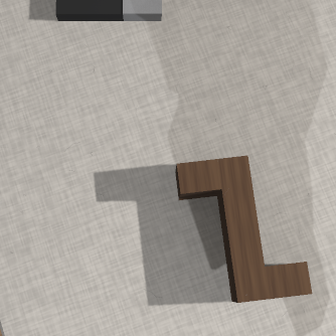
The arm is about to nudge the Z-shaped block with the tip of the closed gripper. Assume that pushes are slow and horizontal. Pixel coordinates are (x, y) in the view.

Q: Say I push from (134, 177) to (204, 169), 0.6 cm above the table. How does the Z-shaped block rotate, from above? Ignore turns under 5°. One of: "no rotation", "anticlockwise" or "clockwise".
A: clockwise
